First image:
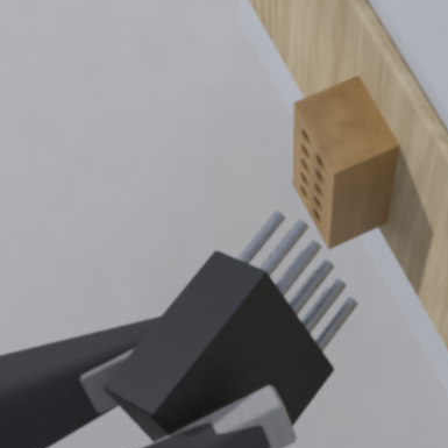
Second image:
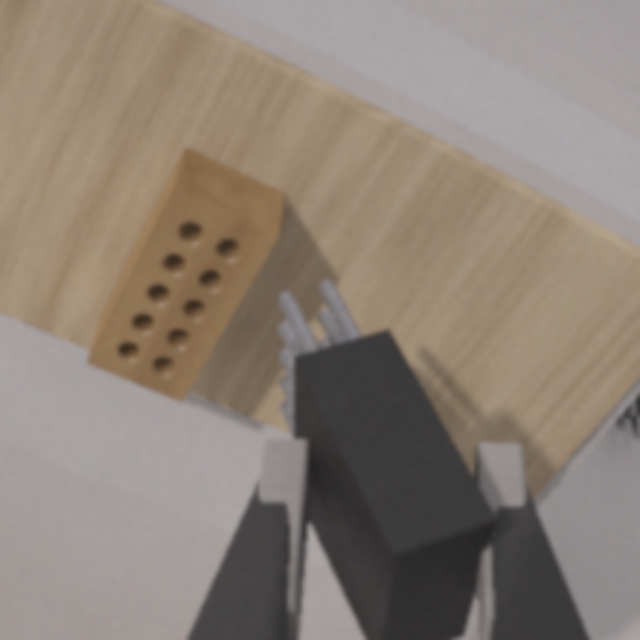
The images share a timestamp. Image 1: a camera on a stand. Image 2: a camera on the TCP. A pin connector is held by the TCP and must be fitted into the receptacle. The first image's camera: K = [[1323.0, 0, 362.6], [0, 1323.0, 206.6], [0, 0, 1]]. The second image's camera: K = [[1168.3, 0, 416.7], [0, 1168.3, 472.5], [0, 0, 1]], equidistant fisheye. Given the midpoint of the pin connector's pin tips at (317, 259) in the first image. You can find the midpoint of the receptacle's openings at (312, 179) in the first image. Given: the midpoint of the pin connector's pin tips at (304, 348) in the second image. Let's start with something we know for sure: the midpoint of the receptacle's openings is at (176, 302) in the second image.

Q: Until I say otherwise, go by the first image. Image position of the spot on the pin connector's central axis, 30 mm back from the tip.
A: (200, 408)
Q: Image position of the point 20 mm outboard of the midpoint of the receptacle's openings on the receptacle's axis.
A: (203, 227)
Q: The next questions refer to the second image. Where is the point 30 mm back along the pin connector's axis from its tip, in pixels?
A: (405, 545)
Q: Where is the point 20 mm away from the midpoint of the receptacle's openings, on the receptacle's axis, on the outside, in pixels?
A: (154, 400)
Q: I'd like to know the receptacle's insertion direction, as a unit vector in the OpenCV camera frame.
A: [-0.03, -0.67, 0.74]
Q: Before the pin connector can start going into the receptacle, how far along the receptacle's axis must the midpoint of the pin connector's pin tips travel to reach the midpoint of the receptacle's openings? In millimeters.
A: 6.9 mm
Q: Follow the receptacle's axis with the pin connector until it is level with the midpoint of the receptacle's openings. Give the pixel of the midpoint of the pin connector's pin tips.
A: (307, 316)
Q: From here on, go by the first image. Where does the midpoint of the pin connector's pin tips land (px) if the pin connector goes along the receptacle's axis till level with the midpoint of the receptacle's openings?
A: (356, 241)
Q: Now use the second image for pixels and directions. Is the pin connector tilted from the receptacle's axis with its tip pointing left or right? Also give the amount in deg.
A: left, 26 degrees
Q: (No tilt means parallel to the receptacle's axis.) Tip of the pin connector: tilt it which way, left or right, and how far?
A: 26° to the right
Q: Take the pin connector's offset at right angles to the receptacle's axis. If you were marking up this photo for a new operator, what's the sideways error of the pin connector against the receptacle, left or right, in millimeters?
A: Right, 16.7 mm
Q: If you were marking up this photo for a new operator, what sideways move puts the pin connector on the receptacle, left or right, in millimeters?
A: Left, 16.7 mm
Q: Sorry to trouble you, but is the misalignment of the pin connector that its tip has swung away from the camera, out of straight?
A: No
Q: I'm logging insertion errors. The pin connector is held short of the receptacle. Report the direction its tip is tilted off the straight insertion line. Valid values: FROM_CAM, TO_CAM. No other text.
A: TO_CAM
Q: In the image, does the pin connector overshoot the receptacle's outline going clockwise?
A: No.
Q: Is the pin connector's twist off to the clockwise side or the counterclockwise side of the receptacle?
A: counterclockwise
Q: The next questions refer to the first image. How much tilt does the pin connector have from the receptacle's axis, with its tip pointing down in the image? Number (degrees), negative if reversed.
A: -26
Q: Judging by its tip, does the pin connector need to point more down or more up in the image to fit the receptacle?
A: down
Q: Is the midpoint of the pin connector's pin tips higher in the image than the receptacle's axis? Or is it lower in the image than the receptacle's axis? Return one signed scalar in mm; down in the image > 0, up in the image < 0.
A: +12.2
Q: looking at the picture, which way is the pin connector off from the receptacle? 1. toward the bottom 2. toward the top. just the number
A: 1
